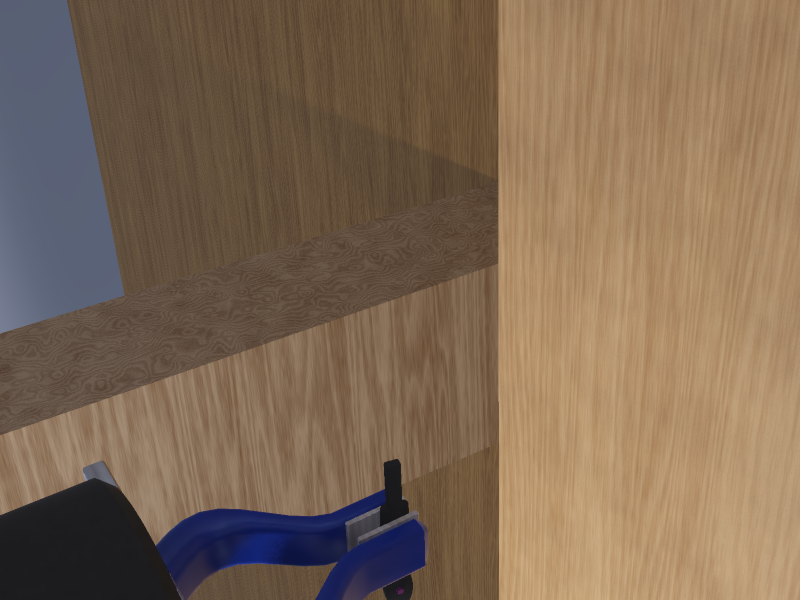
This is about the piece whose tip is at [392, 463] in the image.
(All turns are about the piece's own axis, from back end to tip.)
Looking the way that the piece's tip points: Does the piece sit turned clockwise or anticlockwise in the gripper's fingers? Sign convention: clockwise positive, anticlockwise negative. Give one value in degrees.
-12
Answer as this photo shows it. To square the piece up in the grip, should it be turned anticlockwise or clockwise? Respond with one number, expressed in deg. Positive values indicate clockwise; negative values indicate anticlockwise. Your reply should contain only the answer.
-12
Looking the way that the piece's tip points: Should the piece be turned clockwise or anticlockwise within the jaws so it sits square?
Clockwise
